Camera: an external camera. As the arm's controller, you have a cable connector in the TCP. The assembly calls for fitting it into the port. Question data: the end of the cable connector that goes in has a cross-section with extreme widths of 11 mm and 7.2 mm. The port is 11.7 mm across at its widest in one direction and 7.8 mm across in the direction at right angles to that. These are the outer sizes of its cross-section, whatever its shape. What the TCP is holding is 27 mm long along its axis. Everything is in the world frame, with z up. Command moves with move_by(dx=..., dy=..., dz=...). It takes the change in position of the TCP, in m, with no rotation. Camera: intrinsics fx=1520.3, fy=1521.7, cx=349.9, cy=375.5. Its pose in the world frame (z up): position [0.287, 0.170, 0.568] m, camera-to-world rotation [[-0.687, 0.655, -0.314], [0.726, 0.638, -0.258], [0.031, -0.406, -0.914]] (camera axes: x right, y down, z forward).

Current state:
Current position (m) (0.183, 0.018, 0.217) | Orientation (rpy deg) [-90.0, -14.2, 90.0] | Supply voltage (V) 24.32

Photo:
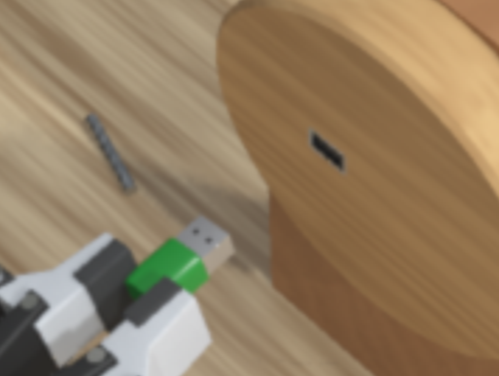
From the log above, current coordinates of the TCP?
(0.183, 0.018, 0.217)
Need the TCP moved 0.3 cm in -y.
move_by(dx=0.000, dy=-0.003, dz=0.000)
